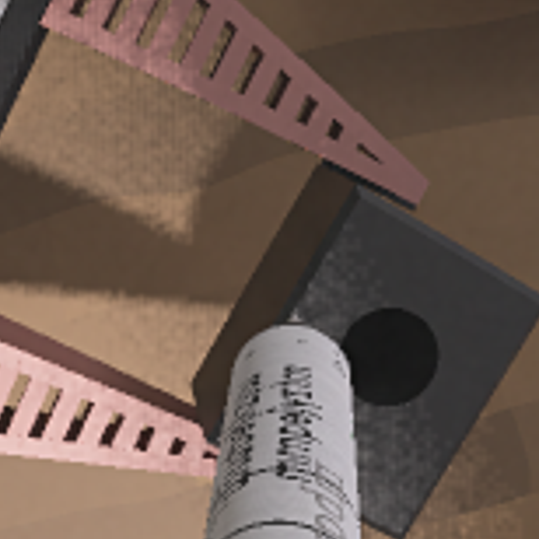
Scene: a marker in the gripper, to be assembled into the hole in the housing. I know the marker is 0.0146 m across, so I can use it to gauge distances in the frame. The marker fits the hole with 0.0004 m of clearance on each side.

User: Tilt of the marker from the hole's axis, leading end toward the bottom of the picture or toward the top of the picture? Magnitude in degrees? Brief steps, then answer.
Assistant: Leading end at [294, 321]
50 mm back along its center line: [287, 458]
If it were straight, that would be at [358, 412]
The difference has a component of 44.7 px toward the bottom of the picture
At about 9.03 px/mm, that's 44.7 / 9.03 = 5.0 mm
Its back end leans asin(5.0 / 50) = 6° that way, so its leading end points toward the top of the picture
So: 6 deg up
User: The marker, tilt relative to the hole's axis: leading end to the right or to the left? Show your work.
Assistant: Leading end at [294, 321]
50 mm back along its center line: [287, 458]
If it were straight, that would be at [358, 412]
The difference has a component of 69.9 px to the left
At about 9.31 px/mm, that's 69.9 / 9.31 = 7.5 mm
Its back end leans asin(7.5 / 50) = 9° that way, so its leading end points to the right
So: right
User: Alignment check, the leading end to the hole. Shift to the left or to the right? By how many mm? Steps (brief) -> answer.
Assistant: Leading end at [294, 321], hole at [389, 357]
Gap along the axis ≈ 9.9 mm
Pushed straight in, it lands at [285, 308]
Its miss has a component of 103.9 px to the left
Scale that way ≈ 6.64 px/mm
Offset = 103.9 / 6.64 = 15.6 mm
So: 15.6 mm right
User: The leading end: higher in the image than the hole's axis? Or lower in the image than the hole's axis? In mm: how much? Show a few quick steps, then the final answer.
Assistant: Leading end at [294, 321], hole at [389, 357]
Gap along the axis ≈ 9.9 mm
Pushed straight in, it lands at [285, 308]
Its miss has a component of 52.1 px toward the top of the picture
Scale that way ≈ 6.55 px/mm
Offset = 52.1 / 6.55 = 8.0 mm
So: 8.0 mm higher
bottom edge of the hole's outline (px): [388, 406]
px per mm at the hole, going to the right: 6.5
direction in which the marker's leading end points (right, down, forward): [0.00, -0.46, 0.89]
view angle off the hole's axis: 17 deg
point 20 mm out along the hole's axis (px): [418, 389]
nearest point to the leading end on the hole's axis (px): [402, 372]
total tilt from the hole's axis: 10 deg
